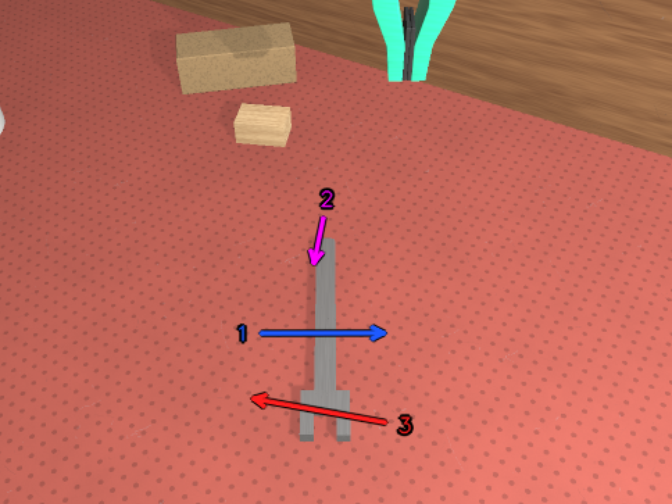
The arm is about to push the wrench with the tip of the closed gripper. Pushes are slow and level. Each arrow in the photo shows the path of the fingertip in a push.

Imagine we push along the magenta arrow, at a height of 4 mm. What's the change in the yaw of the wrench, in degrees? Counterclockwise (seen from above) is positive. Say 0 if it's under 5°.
0
